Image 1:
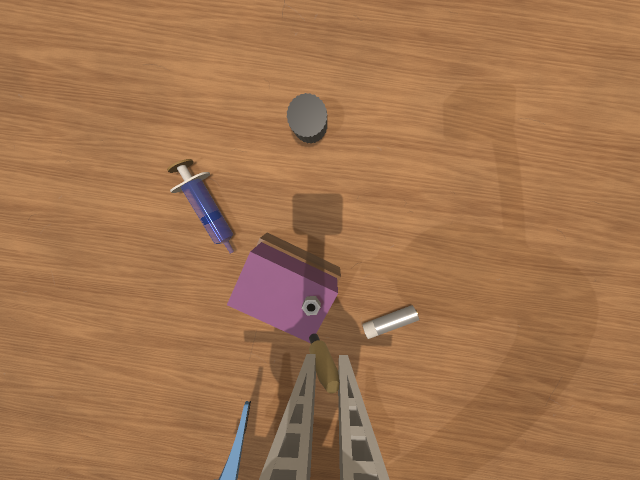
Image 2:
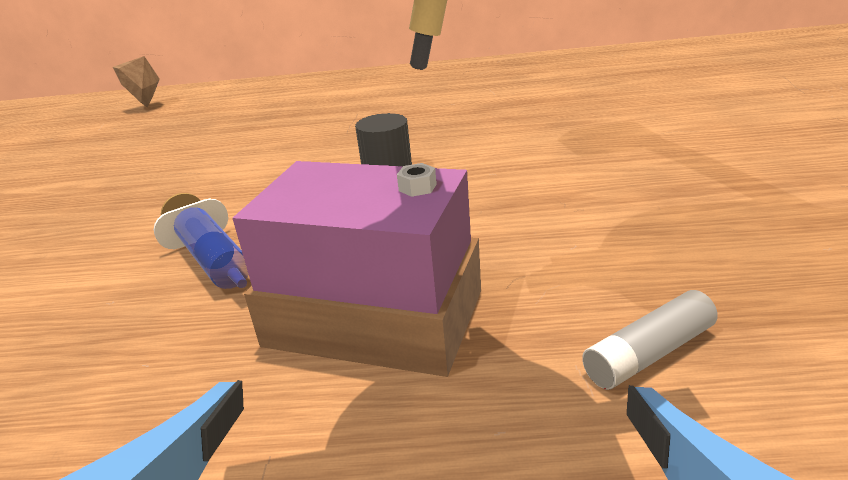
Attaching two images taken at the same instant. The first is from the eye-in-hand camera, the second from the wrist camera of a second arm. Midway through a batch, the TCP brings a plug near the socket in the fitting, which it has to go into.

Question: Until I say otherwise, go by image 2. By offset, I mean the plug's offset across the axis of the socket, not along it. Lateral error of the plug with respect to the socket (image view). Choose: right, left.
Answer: Right
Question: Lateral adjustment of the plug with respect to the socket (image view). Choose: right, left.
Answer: Left
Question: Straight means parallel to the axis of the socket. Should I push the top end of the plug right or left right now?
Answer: Left
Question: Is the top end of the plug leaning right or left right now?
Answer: Right
